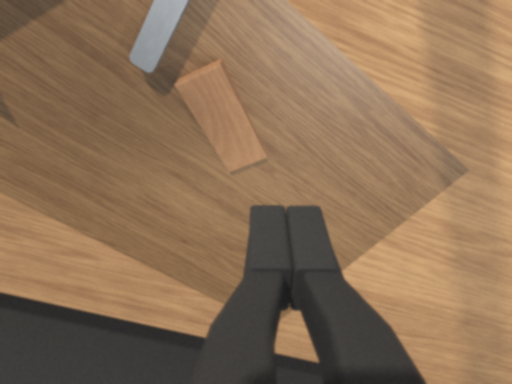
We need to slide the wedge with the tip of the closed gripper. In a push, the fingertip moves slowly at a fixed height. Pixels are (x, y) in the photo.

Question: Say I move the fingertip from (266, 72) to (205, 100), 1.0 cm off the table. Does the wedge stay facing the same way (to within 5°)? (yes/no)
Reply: no
